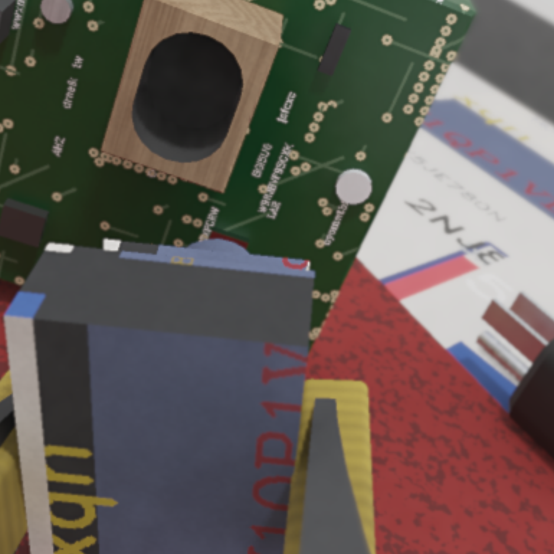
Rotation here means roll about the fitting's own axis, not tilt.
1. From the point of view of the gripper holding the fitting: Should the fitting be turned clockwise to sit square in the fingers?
No
